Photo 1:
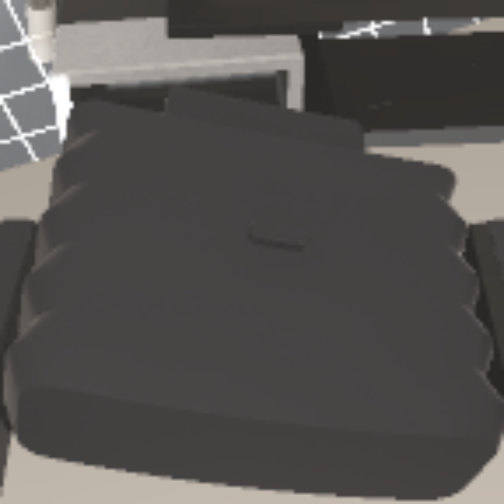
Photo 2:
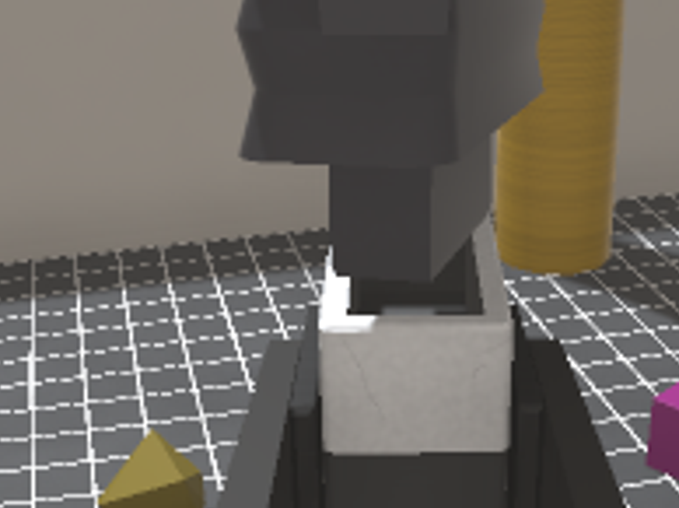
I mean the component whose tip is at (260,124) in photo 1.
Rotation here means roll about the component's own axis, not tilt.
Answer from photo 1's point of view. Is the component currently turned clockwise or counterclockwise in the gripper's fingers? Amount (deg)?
14 degrees clockwise
